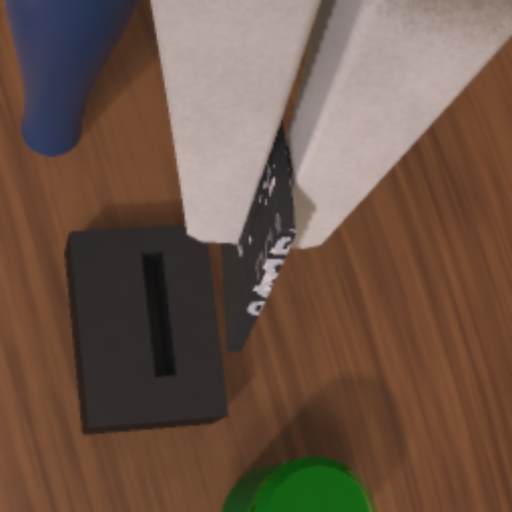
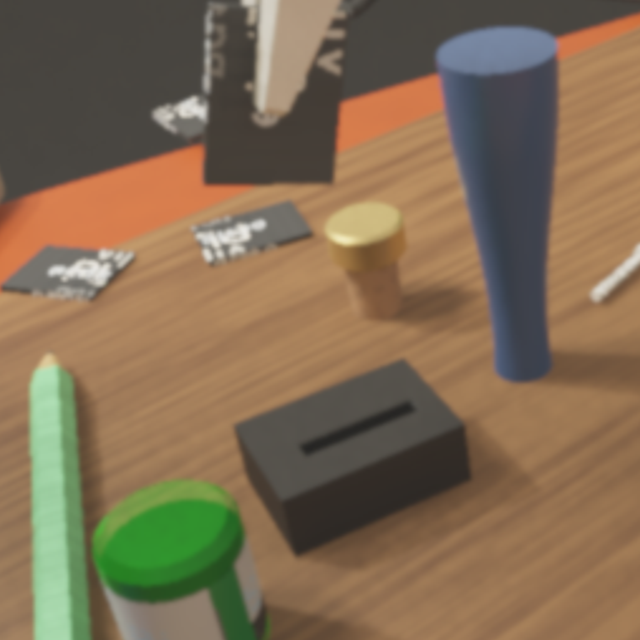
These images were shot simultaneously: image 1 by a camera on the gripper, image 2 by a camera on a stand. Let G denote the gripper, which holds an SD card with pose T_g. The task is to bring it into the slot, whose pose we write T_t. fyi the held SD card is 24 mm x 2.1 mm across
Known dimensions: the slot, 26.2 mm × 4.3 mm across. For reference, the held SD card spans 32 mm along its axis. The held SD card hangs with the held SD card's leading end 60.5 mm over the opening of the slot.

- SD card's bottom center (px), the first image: [229, 279]
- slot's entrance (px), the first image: [159, 313]
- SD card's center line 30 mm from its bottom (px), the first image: [275, 157]
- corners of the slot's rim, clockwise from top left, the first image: [142, 253], [162, 252], [176, 374], [156, 375]
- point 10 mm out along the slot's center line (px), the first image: [167, 302]
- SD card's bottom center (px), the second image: [268, 184]
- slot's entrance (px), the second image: [359, 426]
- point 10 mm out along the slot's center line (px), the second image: [352, 389]
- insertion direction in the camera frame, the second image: [0.10, 0.83, 0.56]
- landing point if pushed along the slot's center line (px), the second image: [322, 440]
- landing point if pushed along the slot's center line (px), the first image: [161, 352]
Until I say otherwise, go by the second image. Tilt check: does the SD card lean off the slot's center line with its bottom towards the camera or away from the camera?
towards
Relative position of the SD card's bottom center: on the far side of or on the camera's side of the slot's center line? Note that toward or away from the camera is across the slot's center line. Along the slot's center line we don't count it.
camera's side
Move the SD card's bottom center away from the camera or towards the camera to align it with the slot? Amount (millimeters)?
away, 1.9 mm
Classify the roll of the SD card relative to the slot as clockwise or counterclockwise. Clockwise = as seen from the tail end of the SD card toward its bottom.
clockwise
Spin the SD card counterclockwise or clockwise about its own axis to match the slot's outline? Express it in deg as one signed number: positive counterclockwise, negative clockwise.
8
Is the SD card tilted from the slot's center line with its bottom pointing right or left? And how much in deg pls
left, 15°
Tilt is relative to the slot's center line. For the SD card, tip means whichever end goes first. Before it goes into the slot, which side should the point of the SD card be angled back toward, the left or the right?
It should be angled back toward the right.
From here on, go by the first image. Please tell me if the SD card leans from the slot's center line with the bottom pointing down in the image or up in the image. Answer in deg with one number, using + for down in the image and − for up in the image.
15
